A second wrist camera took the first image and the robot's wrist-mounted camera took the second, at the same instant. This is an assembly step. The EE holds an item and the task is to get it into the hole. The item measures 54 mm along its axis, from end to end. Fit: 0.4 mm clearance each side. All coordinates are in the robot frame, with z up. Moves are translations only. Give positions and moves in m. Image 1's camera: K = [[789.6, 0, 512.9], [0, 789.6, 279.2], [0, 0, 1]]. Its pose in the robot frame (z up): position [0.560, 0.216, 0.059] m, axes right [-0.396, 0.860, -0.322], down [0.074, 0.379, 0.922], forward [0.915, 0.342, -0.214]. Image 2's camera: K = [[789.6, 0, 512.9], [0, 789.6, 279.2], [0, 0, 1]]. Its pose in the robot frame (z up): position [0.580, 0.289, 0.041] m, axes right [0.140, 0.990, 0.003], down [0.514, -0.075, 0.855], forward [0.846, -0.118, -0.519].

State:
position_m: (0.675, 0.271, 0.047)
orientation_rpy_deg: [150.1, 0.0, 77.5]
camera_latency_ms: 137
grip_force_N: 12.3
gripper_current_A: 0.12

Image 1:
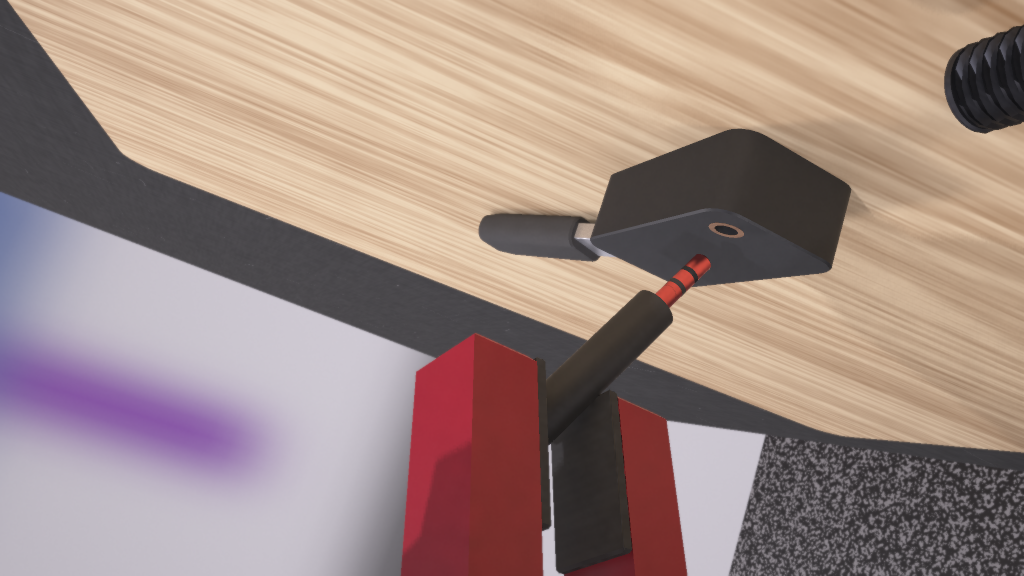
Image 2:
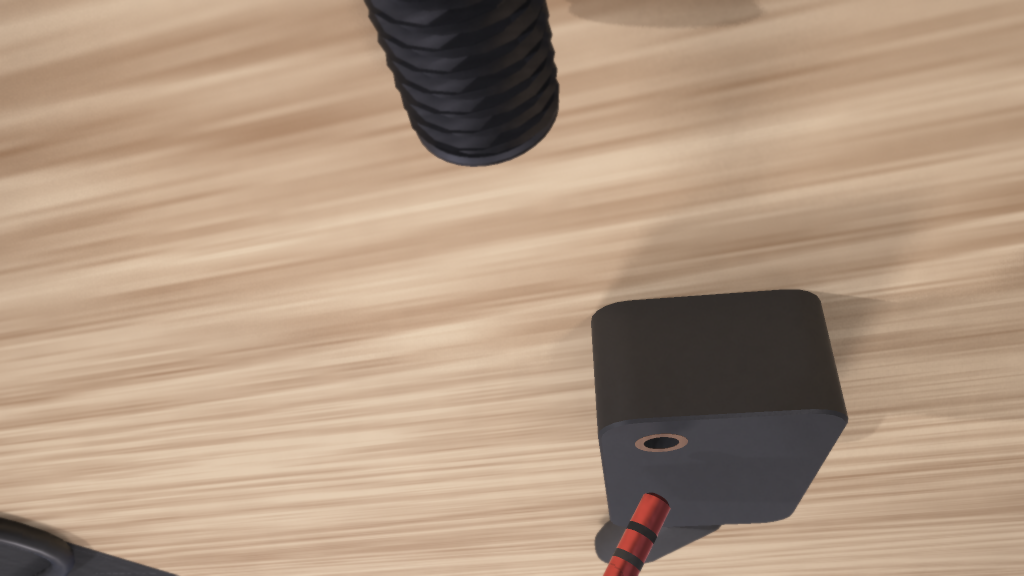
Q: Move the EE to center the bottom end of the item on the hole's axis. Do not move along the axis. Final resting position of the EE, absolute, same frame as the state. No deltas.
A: (0.672, 0.272, 0.047)

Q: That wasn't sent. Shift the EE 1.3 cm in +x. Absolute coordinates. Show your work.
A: Now at (0.675, 0.271, 0.047)
Move by (0.013, 0.000, 0.000)
x: 0.675 + 0.013 = 0.688
y: 0.271 + 0.000 = 0.271
z: 0.047 + 0.000 = 0.047
Answer: (0.688, 0.271, 0.047)
